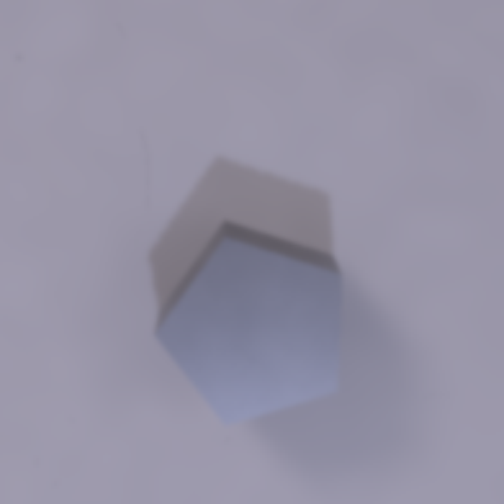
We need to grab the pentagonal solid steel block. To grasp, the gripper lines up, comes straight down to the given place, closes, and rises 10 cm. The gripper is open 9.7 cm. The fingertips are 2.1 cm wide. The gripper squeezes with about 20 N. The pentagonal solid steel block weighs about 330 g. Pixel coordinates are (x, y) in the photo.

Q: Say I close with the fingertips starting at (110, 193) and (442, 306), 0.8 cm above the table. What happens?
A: It's held firmly, and lifts cleanly.
